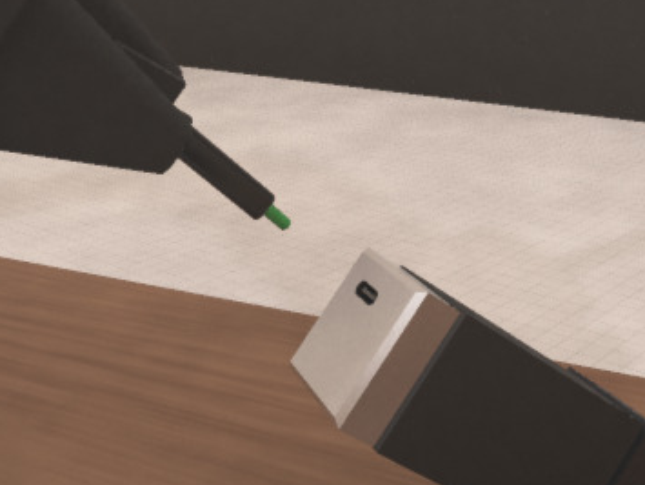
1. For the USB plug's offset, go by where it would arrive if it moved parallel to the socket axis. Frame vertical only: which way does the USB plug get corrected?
Toward the bottom

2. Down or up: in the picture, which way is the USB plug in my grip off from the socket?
up

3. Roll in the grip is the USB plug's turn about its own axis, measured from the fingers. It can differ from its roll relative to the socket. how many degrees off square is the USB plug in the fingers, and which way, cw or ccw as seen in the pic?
15° ccw

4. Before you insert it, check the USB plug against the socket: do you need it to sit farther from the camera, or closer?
Closer

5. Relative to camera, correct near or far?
Near

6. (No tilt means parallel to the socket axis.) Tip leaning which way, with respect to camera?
Away from the camera.

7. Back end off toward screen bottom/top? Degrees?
Toward screen top, 7°

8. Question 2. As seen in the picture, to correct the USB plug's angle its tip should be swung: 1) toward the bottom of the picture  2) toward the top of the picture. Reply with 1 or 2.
2

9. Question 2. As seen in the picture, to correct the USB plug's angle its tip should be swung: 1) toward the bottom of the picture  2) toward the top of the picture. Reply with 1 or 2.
2
